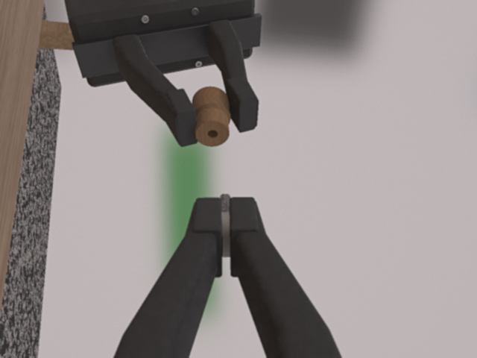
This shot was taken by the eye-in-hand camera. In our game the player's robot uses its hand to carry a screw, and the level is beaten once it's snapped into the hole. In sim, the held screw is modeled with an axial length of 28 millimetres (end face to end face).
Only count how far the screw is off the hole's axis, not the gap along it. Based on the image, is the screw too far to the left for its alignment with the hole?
No
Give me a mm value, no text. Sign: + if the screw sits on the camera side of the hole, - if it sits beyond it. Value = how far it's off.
3.8
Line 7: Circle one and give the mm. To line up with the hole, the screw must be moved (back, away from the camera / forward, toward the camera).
Back, away from the camera, 3.8 mm
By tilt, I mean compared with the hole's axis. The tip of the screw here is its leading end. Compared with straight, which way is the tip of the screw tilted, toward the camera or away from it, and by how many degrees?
Away from the camera, 3°
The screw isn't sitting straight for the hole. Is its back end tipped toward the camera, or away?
Toward
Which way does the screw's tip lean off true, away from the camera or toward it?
Away
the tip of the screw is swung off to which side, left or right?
right
